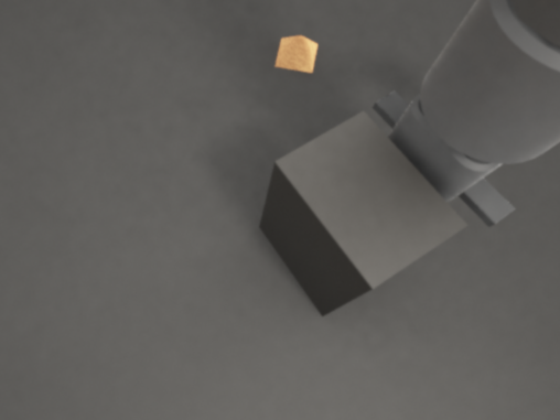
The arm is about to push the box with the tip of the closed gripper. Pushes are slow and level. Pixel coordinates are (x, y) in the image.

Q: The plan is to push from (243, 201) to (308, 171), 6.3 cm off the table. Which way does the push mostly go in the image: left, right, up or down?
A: right

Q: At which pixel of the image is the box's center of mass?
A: (340, 226)

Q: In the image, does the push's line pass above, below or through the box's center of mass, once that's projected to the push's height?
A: Above it

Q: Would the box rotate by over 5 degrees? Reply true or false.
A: true
